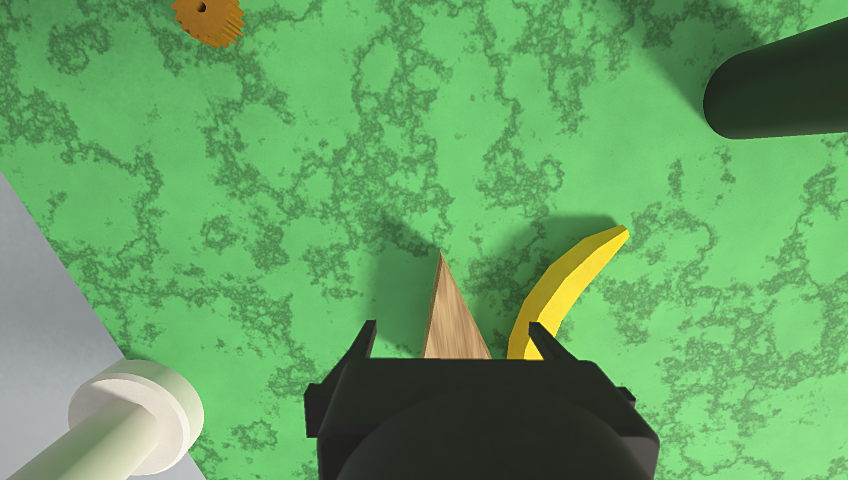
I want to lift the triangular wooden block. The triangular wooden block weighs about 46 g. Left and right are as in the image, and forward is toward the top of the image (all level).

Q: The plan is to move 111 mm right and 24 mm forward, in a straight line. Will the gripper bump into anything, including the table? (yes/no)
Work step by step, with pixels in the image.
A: Path of the gripper's tip: (452, 326) to (727, 272)
Height above the table: 105 mm to 105 mm
Nothing is in the way.
Answer: no

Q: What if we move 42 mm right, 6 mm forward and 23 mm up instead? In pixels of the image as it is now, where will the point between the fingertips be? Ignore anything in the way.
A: (578, 340)

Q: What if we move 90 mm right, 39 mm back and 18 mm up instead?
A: (683, 439)
